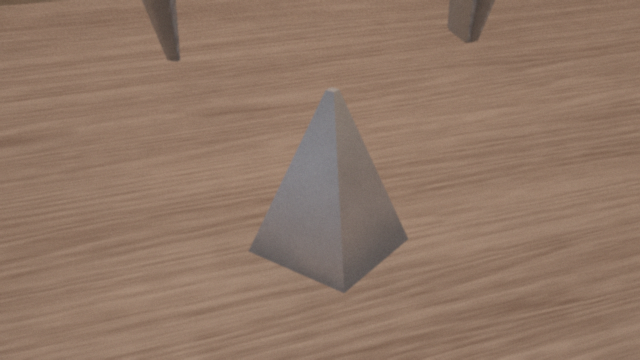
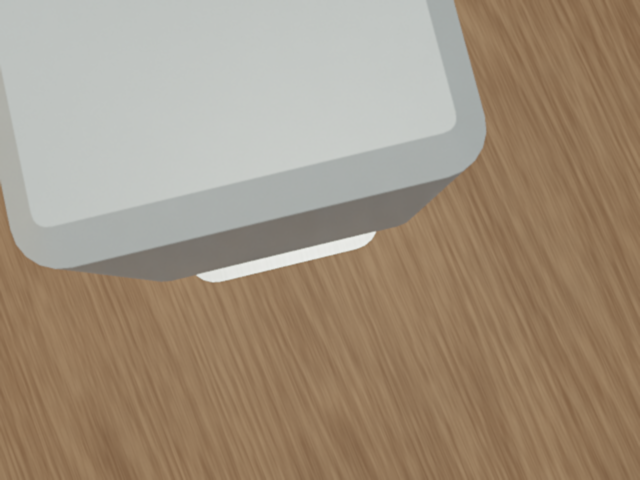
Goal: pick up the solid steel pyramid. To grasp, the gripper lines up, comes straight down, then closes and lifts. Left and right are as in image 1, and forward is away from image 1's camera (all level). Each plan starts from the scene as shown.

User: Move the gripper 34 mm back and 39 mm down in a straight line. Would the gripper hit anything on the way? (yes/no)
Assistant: no

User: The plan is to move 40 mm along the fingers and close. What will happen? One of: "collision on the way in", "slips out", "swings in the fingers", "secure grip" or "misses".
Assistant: slips out

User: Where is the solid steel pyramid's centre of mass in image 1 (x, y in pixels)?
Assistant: (330, 206)

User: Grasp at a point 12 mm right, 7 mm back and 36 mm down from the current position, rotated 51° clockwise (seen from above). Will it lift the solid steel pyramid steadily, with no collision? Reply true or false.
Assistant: true

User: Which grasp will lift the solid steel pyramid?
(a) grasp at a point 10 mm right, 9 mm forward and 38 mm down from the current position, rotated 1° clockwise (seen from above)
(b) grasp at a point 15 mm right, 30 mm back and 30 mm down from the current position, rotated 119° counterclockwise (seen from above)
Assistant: (b)

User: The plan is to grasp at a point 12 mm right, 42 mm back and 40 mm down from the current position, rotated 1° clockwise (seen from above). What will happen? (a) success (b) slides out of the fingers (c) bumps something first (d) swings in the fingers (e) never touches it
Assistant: e
